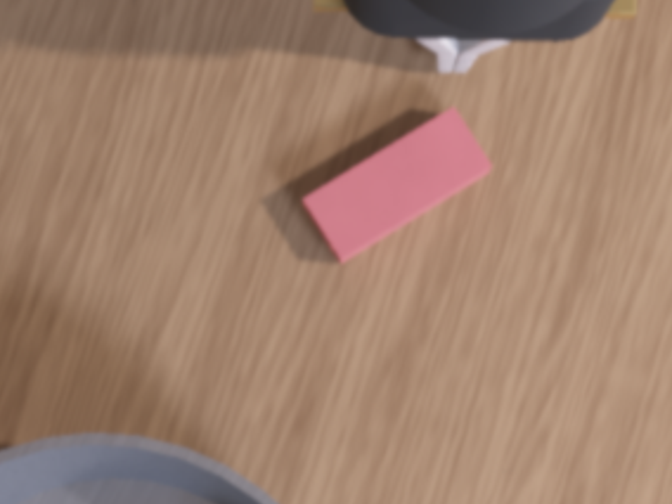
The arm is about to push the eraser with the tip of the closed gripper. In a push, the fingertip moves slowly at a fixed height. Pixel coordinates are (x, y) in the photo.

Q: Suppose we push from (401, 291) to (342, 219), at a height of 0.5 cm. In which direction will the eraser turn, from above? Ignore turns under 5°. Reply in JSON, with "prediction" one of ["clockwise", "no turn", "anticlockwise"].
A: {"prediction": "clockwise"}
